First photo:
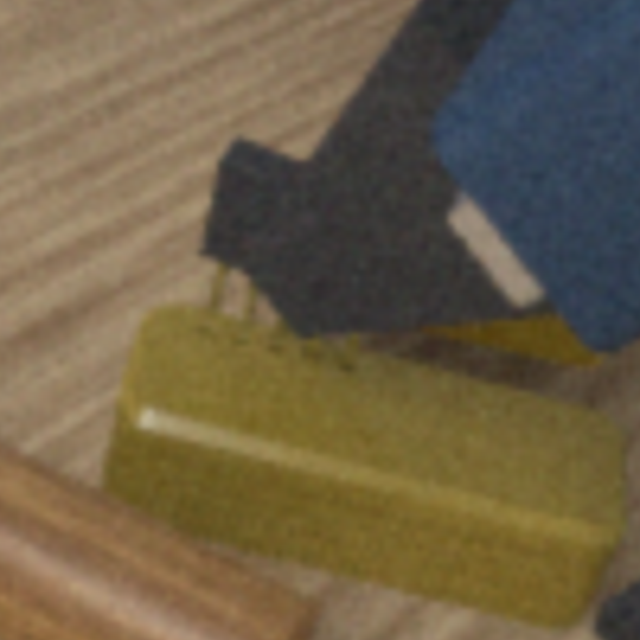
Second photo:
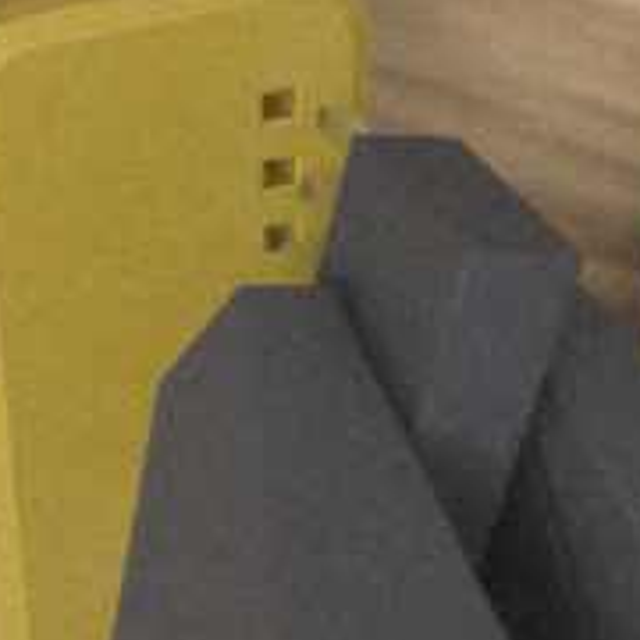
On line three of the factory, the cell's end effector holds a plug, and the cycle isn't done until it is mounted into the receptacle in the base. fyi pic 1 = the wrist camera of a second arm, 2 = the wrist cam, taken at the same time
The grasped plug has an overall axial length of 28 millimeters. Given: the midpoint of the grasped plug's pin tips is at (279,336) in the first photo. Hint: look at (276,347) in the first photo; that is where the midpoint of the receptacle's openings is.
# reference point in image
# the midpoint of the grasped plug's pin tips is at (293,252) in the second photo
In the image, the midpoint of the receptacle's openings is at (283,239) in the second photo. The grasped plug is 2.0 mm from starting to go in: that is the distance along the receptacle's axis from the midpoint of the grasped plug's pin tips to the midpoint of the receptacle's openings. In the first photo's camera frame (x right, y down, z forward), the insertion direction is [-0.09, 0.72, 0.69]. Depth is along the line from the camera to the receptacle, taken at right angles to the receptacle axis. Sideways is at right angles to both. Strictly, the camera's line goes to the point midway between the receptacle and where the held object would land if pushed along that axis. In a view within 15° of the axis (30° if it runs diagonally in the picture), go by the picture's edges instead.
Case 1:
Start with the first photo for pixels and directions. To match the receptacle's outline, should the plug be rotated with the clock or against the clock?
against
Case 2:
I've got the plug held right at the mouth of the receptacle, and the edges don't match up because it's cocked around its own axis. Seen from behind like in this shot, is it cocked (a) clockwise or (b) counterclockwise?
a
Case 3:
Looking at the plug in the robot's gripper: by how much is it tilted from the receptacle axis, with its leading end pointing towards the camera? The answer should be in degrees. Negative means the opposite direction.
-3
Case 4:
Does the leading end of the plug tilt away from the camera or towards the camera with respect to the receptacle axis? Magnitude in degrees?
away, 3°
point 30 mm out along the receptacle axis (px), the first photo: (322,175)
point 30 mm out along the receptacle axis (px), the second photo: (487,465)
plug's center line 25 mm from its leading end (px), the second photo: (442,440)
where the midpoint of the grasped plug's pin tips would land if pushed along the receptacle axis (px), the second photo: (282,239)
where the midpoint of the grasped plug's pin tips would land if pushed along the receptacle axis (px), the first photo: (276,347)
